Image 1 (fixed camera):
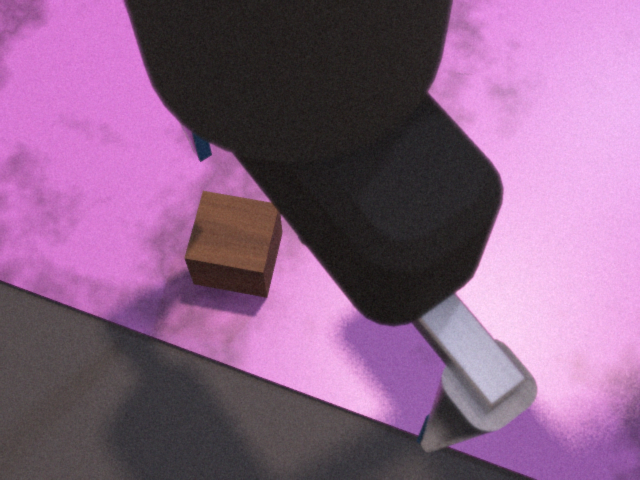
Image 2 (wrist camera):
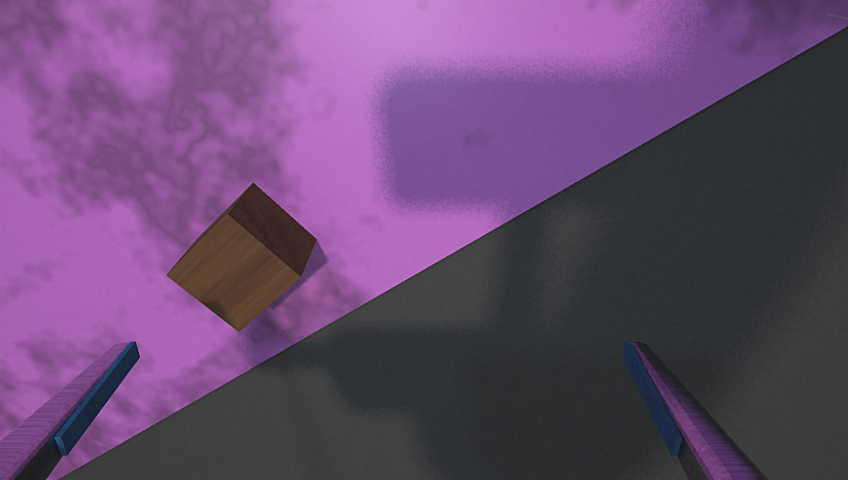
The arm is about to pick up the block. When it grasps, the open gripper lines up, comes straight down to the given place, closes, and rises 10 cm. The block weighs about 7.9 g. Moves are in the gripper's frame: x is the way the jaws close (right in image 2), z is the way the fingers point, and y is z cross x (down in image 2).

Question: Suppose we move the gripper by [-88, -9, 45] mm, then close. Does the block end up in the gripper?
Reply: No
